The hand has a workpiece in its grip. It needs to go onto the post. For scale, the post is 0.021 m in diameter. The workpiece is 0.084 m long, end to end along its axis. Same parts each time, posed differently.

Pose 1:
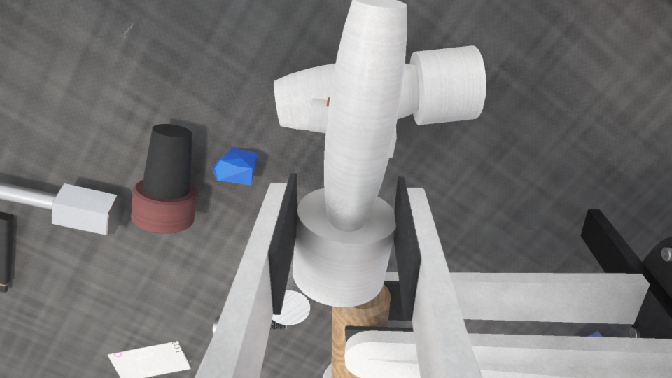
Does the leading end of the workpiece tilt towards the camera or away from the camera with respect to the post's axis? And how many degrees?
0 degrees
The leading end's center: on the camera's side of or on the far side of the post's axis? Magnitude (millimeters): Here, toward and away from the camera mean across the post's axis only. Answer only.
Camera's side, 6 mm
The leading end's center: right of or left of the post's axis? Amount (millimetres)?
Left, 8 mm
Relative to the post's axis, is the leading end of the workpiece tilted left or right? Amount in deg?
Left, 6 degrees
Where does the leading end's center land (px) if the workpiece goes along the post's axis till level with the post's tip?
(337, 301)

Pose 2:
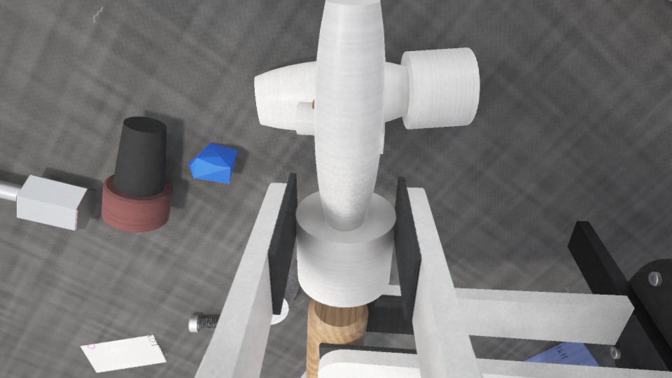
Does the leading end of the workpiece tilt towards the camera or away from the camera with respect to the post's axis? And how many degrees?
Towards, 3 degrees
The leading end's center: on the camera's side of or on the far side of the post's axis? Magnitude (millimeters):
Far side, 3 mm
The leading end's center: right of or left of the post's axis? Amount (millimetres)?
Right, 1 mm
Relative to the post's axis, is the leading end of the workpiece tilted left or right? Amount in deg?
Right, 3 degrees
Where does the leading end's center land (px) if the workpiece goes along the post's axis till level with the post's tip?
(341, 300)

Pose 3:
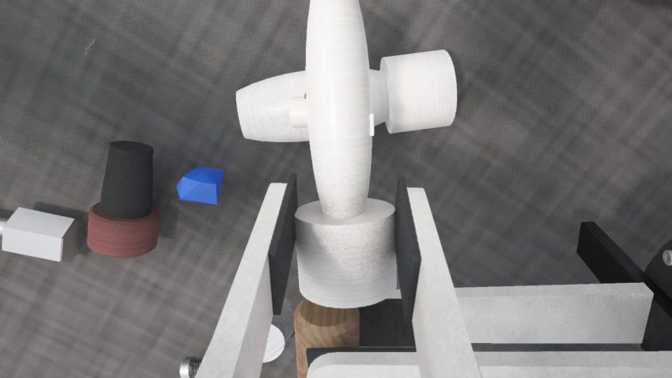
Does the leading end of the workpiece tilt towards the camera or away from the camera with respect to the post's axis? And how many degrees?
Towards, 10 degrees
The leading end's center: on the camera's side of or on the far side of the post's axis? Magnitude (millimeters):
Far side, 2 mm
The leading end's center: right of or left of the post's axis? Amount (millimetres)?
Right, 7 mm
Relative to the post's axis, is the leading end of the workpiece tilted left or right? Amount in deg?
Right, 2 degrees
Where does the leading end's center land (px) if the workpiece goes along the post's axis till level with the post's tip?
(347, 304)

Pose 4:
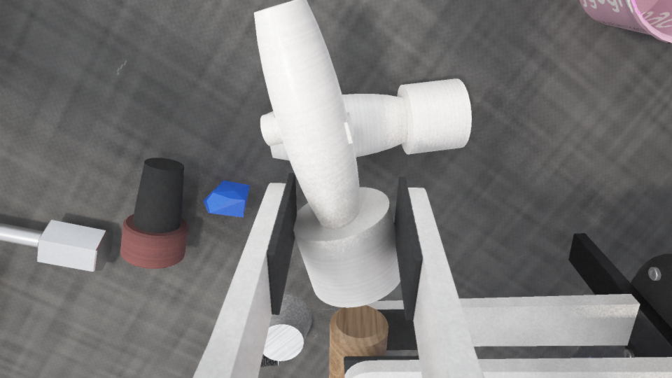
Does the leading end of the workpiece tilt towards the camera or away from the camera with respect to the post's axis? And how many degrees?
Away, 2 degrees
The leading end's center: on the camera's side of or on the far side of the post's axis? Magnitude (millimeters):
Camera's side, 3 mm
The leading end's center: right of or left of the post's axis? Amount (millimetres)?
Left, 1 mm
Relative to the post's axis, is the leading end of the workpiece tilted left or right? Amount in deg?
Right, 15 degrees
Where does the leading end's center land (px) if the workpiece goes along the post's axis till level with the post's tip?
(355, 326)
